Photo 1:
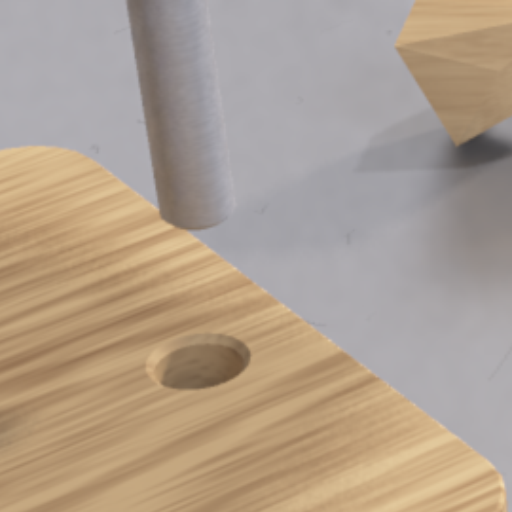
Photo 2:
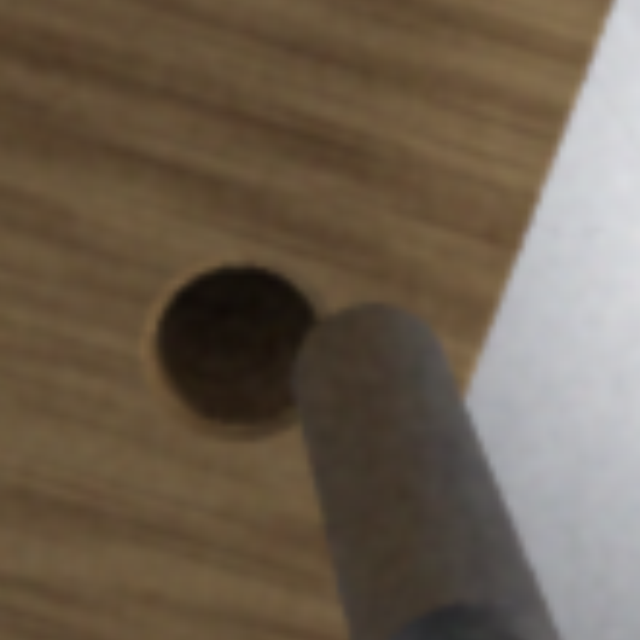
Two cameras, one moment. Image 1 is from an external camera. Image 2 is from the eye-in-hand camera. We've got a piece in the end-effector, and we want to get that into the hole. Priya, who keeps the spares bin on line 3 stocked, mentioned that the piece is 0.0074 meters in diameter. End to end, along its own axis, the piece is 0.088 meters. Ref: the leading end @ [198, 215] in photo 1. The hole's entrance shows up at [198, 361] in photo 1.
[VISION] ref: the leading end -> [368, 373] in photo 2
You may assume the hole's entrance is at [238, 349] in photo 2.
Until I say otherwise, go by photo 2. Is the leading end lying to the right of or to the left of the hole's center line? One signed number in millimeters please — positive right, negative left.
6
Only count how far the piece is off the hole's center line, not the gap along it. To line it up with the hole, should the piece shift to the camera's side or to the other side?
the other side
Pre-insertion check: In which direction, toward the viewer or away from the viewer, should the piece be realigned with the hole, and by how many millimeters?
Away from the viewer, 1 mm
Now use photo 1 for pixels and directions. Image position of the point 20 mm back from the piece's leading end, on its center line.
[170, 27]
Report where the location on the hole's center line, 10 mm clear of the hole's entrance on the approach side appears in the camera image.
[184, 273]
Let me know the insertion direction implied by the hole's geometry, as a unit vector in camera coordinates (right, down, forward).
[0.06, 0.81, 0.59]
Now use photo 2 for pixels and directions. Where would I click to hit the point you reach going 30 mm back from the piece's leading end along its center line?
[441, 604]
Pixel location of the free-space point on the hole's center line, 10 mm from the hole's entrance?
[249, 408]
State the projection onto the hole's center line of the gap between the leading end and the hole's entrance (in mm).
13 mm
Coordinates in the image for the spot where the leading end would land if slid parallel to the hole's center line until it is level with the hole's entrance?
[345, 299]
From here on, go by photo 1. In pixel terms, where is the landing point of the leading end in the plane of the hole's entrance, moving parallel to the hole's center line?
[215, 328]
